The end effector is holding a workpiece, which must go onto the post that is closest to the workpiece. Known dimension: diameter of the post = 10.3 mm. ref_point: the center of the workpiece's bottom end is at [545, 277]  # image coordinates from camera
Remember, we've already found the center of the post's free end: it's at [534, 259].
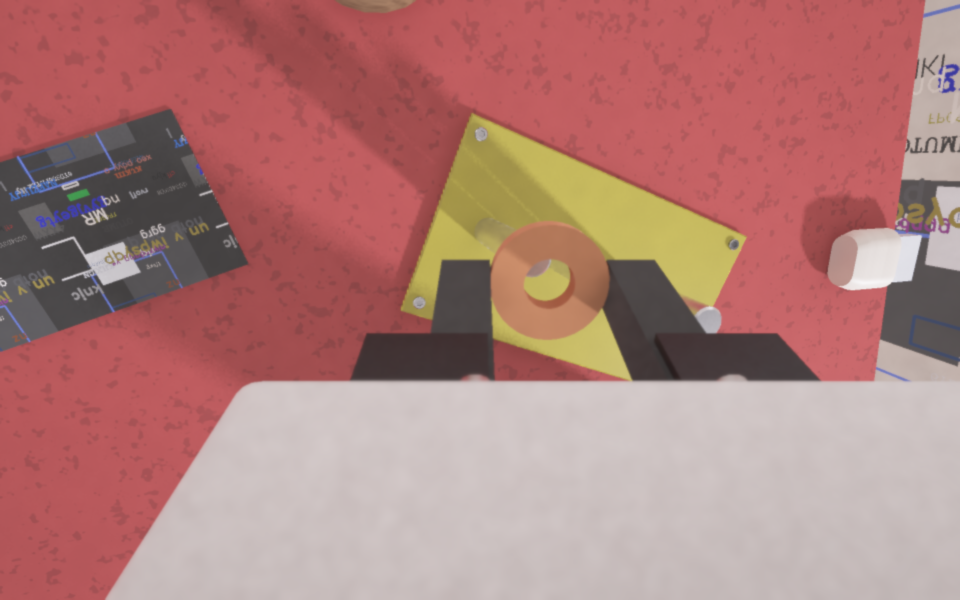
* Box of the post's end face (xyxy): [518, 242, 549, 275]
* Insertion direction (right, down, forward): [-0.21, -0.27, 0.94]
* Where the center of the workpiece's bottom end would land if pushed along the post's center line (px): [532, 268]

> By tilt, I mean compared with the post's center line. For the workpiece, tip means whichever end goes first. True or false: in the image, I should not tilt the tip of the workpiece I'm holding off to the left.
False

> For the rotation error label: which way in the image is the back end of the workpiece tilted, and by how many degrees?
Left, 12°

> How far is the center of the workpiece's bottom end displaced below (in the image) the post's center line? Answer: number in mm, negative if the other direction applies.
2.4
